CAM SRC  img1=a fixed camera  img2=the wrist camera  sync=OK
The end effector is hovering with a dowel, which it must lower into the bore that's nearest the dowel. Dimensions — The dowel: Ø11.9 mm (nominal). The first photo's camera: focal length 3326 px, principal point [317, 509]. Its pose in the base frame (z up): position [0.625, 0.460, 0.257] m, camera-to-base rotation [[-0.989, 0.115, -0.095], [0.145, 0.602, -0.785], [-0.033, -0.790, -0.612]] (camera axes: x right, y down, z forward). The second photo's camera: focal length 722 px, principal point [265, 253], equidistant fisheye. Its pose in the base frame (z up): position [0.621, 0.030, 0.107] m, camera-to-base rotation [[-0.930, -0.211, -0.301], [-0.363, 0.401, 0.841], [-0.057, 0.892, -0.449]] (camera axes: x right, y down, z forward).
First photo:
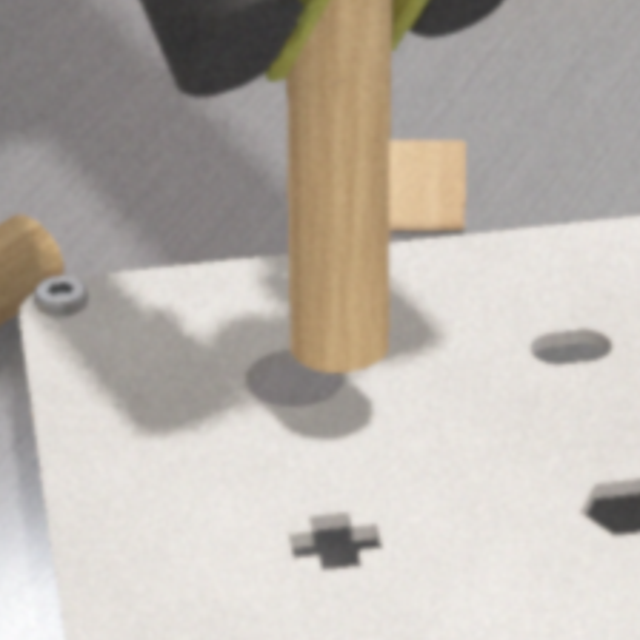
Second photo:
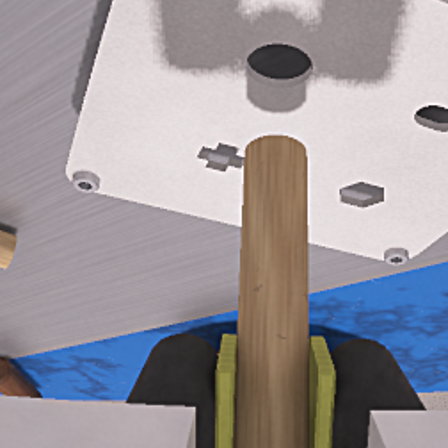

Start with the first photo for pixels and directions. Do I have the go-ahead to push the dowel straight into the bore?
No. Shift the dowel 5.5 mm left and 10.1 mm to the far side. Then slide it straight in.
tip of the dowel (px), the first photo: [339, 345]
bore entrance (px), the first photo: [295, 377]
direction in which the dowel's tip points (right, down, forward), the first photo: [0.01, 0.81, 0.59]
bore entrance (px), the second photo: [279, 66]
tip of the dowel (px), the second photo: [275, 153]
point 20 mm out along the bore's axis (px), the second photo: [273, 155]
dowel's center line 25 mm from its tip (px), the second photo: [274, 272]
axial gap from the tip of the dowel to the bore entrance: 11.7 mm
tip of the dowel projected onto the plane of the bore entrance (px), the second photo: [278, 105]
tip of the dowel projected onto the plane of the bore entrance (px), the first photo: [342, 423]
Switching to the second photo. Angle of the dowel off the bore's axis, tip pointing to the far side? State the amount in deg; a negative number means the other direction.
1
